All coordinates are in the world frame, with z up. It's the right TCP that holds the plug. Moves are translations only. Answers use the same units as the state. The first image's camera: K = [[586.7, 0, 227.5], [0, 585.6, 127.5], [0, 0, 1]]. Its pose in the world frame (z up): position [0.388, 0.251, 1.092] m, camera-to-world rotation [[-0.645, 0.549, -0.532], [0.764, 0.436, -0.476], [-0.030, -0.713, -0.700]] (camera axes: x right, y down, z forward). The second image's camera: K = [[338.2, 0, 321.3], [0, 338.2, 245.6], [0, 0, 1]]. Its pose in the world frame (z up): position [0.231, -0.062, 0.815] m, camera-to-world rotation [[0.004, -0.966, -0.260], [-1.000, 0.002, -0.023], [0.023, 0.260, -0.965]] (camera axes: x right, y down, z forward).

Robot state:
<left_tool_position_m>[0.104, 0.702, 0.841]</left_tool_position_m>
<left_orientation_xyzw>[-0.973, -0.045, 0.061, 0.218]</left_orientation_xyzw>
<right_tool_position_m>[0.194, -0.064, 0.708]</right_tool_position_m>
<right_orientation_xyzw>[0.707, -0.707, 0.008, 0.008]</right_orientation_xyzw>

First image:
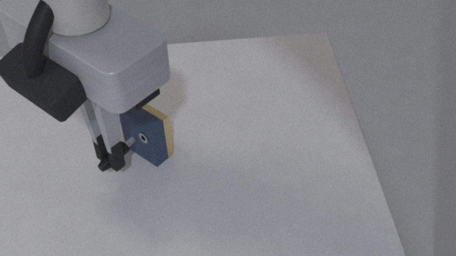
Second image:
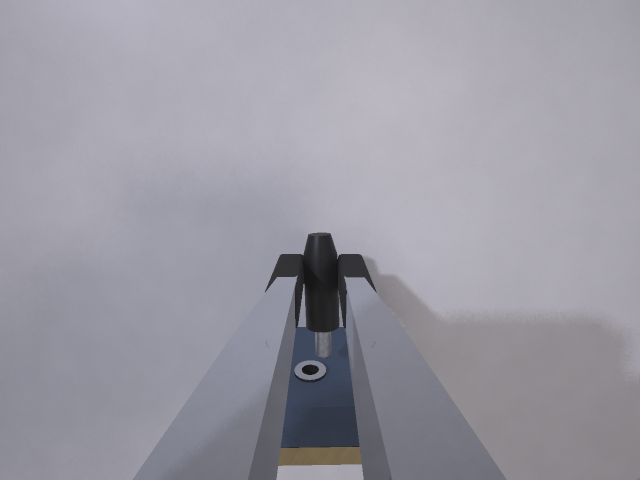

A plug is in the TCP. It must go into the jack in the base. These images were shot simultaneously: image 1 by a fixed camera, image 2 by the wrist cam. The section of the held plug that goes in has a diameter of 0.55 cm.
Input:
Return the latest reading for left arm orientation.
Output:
[-0.973, -0.045, 0.061, 0.218]
